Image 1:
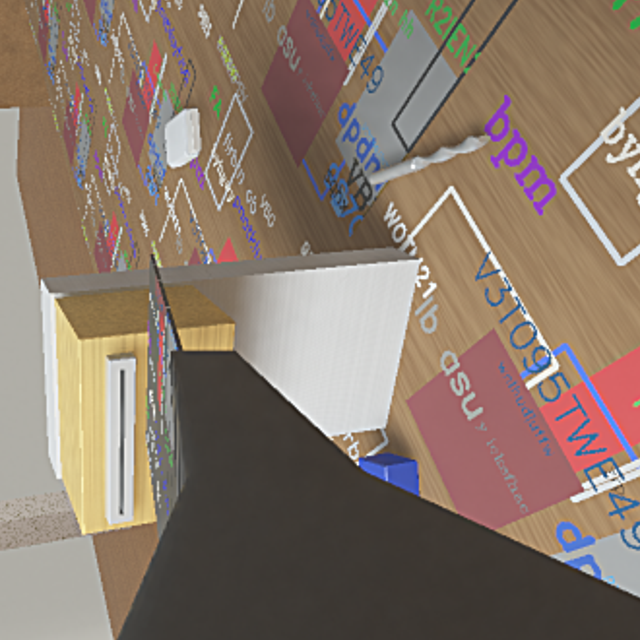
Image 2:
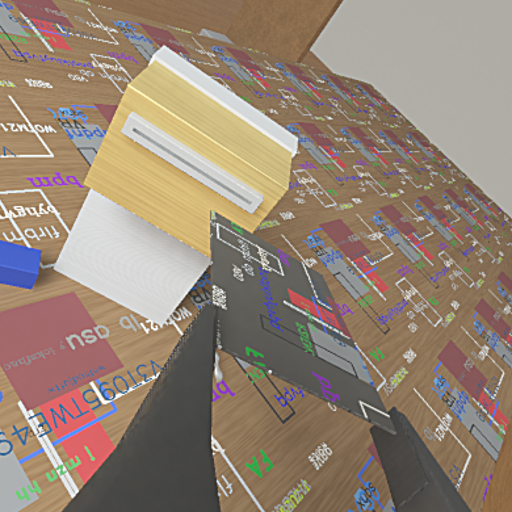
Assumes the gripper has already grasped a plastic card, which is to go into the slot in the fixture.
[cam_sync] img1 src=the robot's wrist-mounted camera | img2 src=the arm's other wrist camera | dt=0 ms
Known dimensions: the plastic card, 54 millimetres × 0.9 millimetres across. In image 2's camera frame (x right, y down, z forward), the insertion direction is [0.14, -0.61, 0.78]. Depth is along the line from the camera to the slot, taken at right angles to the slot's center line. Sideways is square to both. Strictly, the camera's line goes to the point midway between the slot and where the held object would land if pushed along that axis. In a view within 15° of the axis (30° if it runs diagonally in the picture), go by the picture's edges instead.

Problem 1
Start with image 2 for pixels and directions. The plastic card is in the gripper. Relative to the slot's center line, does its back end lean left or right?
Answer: Right
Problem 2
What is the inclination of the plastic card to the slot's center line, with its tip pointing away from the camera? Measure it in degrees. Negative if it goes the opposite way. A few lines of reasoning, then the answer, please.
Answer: Tip at [268, 244]
50 mm back along its center line: [287, 310]
If it were straight, that would be at [255, 333]
The difference has a component of 27.0 px toward the camera
At about 2.39 px/mm, that's 27.0 / 2.39 = 11.3 mm
Its back end leans asin(11.3 / 50) = 13° that way, so its tip points away from the camera
So: 13
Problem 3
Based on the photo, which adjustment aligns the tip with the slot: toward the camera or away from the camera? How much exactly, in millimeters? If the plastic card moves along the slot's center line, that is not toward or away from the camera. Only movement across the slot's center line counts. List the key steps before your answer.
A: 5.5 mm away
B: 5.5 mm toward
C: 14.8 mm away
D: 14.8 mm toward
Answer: Image 2: tip at [268, 244], slot at [193, 167]
Image 1: tip at [149, 350], slot at [122, 446]
Let g be the gap along the axis, d the offset away from image 2's camera, and s the offset to the right in image 2
s ≈ 37.1 mm
In image 2 it looks 13.1 mm out along the axis: 0.47 g + 0.86 d - 0.18 s = 13.1
In image 1 it looks 19.1 mm across the axis (right is positive): 0.99 d + 0.12 s = 19.1
Solving: g = 15.0 mm, d = 14.8 mm
So: D
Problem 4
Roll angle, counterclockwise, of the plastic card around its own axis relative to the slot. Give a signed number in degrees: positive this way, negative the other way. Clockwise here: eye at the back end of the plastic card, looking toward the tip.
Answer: 0
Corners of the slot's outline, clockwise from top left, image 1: [120, 371], [125, 371], [123, 512], [119, 513]
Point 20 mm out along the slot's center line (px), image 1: [141, 481]
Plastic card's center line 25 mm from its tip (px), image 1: [156, 388]
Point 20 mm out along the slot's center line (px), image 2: [182, 191]
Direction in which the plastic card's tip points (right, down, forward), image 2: [-0.05, -0.46, 0.88]
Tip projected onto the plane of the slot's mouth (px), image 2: [271, 224]
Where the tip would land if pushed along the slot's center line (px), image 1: [132, 330]
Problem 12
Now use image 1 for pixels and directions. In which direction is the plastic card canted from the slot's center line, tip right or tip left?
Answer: Right
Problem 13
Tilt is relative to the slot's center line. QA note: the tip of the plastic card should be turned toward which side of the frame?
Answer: Left
